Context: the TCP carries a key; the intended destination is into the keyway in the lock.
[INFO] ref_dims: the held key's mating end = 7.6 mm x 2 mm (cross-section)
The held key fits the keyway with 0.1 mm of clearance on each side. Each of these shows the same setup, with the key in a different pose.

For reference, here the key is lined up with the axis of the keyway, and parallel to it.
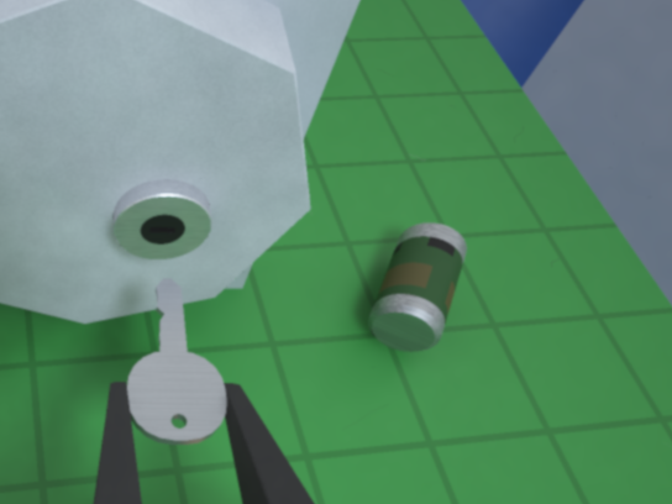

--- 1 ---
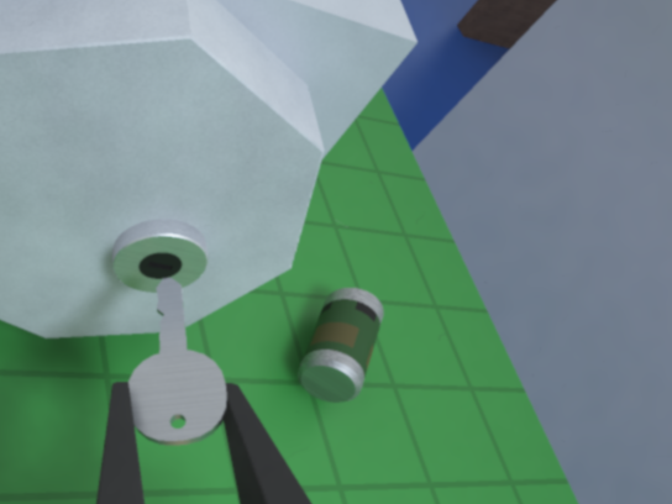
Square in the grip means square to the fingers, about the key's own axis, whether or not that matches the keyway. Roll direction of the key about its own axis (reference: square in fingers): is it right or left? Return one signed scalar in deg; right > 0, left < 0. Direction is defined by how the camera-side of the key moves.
-15.7
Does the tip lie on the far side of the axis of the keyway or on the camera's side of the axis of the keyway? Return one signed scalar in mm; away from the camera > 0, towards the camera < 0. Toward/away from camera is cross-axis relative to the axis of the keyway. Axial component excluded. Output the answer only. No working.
-11
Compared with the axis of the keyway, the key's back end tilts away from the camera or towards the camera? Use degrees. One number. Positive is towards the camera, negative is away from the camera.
0.0
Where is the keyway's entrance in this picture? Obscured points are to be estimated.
(160, 266)
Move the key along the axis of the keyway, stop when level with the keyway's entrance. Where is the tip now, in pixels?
(164, 243)

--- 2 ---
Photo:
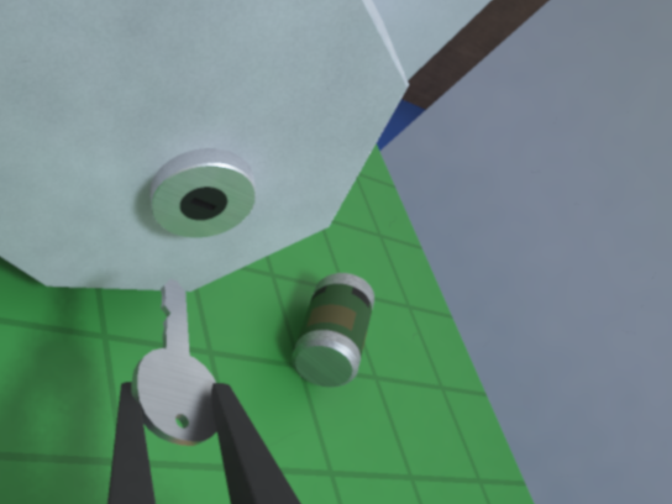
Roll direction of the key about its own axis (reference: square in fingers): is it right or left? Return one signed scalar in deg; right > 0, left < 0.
24.3
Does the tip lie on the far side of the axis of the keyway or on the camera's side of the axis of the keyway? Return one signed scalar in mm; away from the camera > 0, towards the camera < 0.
12
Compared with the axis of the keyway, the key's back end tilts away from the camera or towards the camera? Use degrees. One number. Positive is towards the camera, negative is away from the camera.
0.9
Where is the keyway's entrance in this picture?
(203, 204)
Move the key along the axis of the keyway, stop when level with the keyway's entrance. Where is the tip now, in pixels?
(168, 237)

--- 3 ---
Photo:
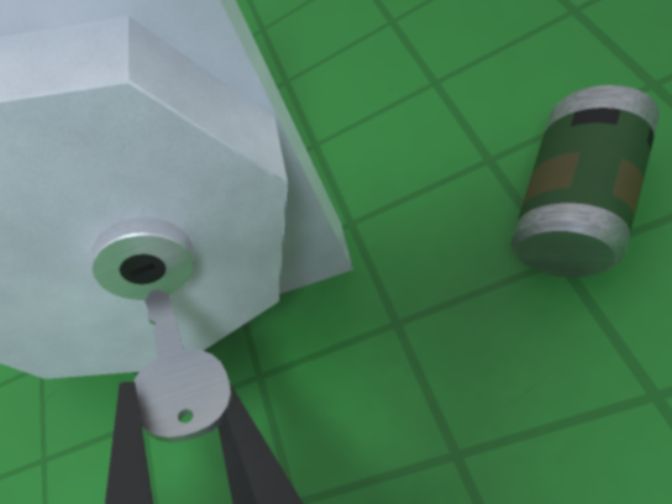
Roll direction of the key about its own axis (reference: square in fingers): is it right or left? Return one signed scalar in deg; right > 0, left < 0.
-22.3
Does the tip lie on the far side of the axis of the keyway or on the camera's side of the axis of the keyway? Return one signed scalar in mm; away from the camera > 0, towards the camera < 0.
6
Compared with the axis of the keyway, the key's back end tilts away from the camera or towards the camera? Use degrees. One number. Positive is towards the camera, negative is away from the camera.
5.6
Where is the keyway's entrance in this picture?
(142, 269)
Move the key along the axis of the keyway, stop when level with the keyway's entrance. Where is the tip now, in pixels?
(154, 282)
